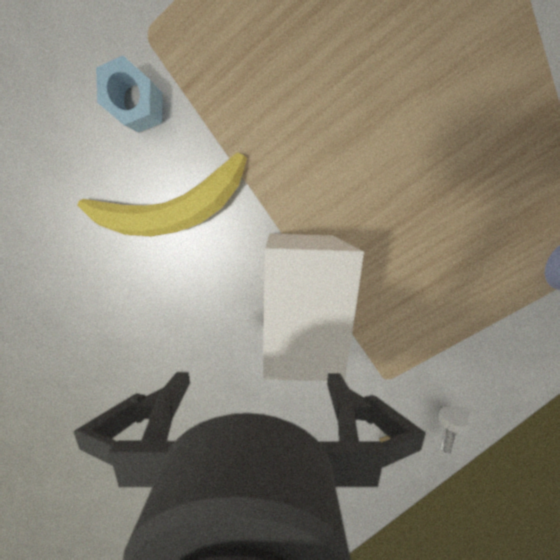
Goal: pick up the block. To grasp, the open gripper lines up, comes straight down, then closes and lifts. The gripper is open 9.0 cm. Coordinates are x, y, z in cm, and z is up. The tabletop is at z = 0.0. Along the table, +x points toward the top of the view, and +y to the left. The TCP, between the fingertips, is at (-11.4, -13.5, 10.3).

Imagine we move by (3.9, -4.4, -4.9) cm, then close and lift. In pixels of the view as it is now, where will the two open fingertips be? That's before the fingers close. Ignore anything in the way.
(260, 294) and (371, 296)

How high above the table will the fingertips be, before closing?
5.4 cm

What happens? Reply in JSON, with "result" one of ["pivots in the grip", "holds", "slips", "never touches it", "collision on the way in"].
{"result": "holds"}
